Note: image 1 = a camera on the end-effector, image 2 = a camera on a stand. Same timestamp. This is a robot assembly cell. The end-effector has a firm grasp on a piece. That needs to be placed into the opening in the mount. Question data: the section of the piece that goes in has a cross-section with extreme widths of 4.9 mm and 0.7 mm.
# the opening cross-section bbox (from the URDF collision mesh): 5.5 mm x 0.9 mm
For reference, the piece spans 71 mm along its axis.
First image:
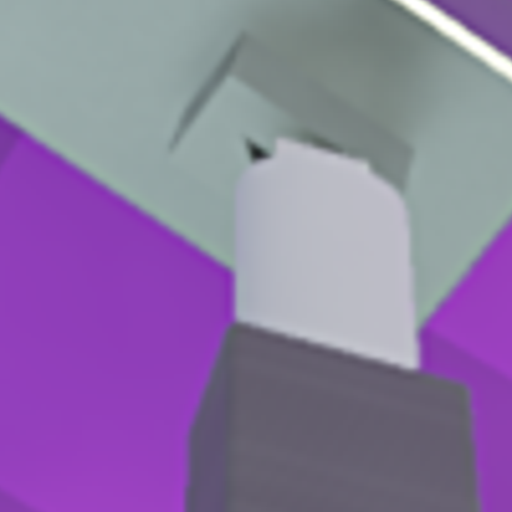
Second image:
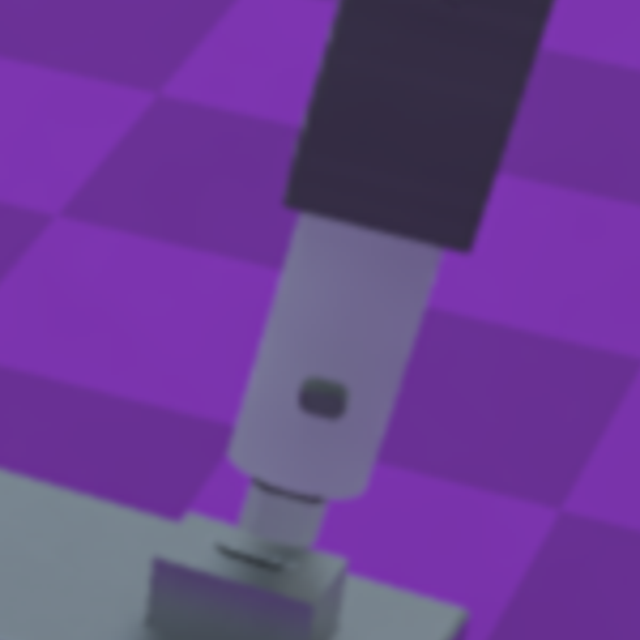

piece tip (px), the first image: [320, 156]
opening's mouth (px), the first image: [285, 176]
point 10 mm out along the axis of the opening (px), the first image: [258, 264]
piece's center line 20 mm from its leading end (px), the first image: [326, 361]
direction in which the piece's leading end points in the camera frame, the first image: [-0.02, -0.56, 0.83]
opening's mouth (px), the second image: [250, 557]
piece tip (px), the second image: [275, 538]
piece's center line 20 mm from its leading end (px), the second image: [360, 269]
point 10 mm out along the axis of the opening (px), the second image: [268, 421]
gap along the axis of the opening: 0 mm
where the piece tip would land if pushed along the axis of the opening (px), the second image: [274, 544]
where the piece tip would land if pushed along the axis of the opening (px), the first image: [321, 152]

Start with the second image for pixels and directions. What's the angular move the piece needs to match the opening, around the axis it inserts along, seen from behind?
16.1 degrees clockwise

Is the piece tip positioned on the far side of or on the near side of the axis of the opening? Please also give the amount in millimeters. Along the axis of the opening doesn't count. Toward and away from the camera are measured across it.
2 mm to the far side

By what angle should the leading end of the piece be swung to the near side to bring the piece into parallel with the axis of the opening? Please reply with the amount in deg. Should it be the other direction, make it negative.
+0.6

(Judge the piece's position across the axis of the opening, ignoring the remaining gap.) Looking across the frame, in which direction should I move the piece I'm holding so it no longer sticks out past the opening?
To the left.

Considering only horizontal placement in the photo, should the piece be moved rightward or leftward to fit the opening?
It should be moved leftward.

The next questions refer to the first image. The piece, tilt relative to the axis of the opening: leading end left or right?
left

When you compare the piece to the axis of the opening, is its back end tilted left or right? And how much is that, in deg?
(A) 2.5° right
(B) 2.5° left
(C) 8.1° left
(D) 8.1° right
D
